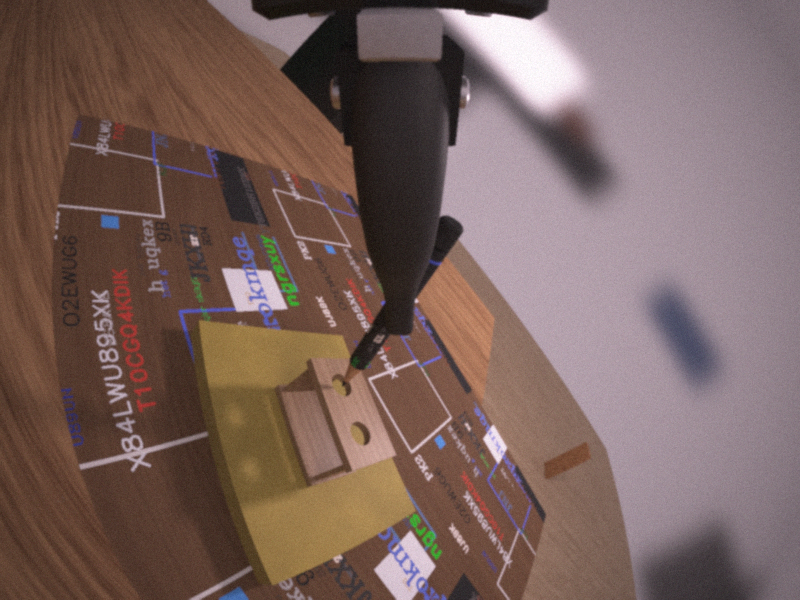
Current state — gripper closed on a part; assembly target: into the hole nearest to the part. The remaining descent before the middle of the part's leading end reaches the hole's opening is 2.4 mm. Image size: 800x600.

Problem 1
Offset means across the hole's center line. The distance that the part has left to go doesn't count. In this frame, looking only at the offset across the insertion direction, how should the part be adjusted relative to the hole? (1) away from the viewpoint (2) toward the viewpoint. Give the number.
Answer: 1
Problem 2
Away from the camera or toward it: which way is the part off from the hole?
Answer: toward
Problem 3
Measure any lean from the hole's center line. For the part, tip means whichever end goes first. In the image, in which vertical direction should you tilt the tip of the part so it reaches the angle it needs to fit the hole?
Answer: Up
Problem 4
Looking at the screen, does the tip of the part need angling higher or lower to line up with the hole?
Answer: Higher
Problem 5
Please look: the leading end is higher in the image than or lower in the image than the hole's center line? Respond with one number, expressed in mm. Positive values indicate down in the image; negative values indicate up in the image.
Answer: +0.5
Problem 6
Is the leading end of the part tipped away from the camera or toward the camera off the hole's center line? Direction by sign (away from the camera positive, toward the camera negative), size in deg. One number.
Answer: +12
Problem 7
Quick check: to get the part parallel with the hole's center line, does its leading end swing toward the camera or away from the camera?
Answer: toward
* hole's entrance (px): [341, 385]
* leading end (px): [342, 385]
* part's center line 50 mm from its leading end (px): [382, 326]
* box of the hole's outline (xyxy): [331, 374, 351, 396]
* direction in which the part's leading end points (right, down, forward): [-0.46, 0.69, 0.56]
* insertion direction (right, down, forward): [-0.71, 0.56, 0.42]
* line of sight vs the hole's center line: 49°
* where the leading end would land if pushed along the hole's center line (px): [339, 387]
